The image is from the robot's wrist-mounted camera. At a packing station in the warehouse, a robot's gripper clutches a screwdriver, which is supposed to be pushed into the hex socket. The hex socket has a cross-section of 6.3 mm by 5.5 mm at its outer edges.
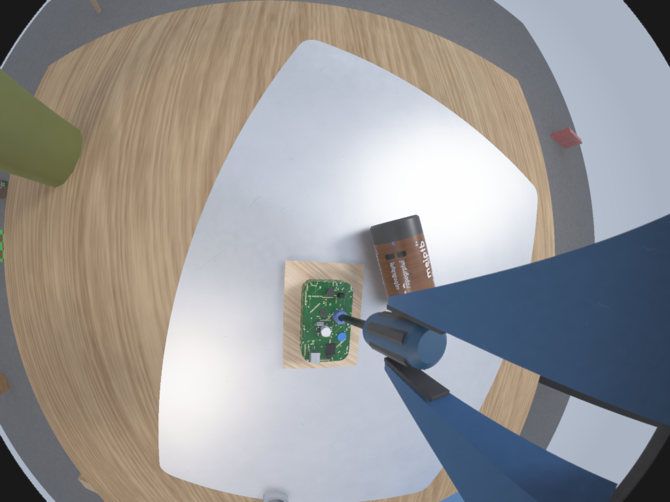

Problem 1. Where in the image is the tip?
(342, 317)
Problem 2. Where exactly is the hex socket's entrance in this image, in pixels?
(341, 318)
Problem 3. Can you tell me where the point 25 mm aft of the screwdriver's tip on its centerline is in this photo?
(353, 321)
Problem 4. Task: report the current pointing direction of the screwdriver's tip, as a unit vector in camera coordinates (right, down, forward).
[-0.25, 0.16, 0.95]
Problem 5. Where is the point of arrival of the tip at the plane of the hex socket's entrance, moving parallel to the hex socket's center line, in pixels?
(341, 316)
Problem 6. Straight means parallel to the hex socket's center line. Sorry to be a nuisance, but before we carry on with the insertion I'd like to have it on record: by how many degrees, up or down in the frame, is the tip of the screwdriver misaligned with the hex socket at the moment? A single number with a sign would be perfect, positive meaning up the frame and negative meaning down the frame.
-9°
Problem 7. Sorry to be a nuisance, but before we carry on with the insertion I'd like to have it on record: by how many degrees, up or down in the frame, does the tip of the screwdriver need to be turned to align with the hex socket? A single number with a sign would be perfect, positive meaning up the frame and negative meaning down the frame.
+9°
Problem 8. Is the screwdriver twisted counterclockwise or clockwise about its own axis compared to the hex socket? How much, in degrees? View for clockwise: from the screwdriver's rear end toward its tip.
Hard to tell from this view: probably between 5° clockwise and 30° counterclockwise. A closer look or another angle would help.
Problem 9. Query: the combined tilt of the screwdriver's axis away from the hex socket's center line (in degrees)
9
